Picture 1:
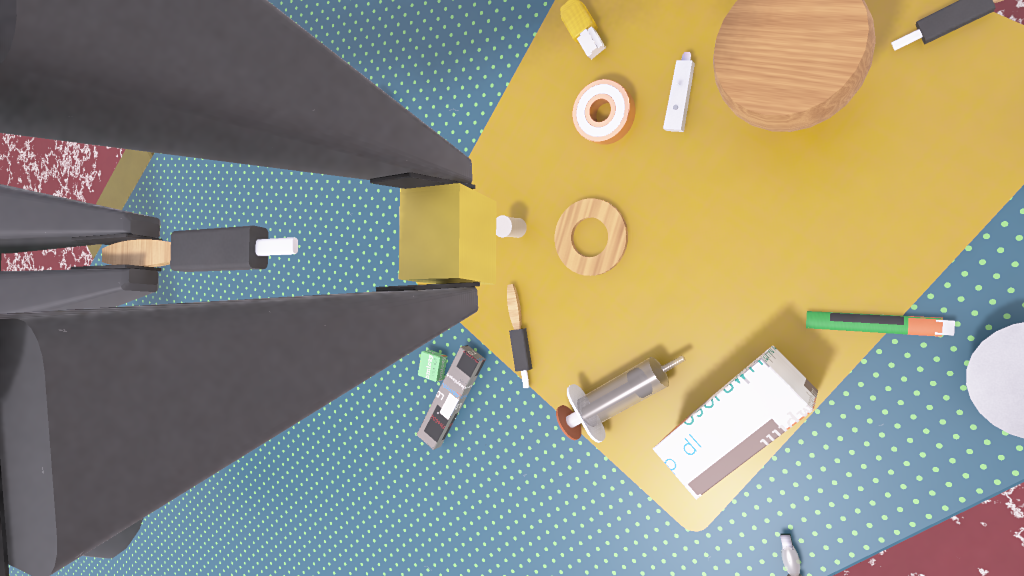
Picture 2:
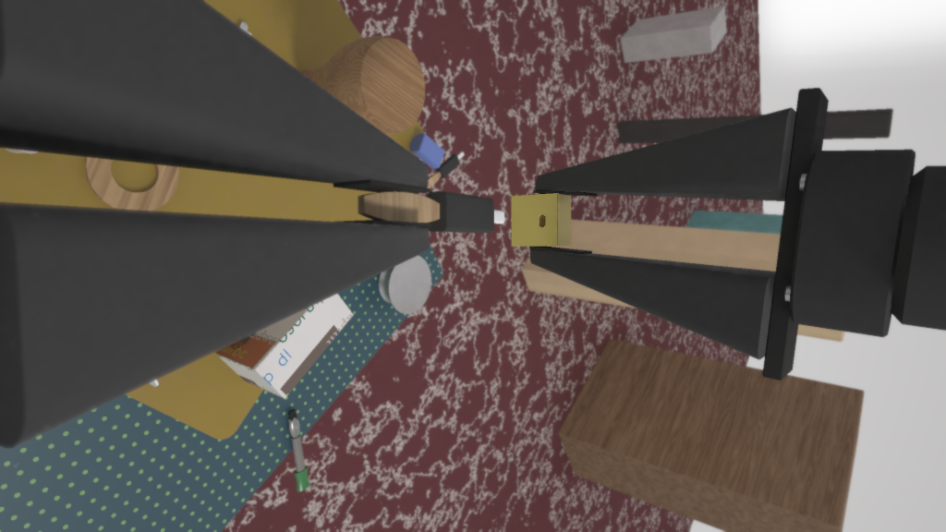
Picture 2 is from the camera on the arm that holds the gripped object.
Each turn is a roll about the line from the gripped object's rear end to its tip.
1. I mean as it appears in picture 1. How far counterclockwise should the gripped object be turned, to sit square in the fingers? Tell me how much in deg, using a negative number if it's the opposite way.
0
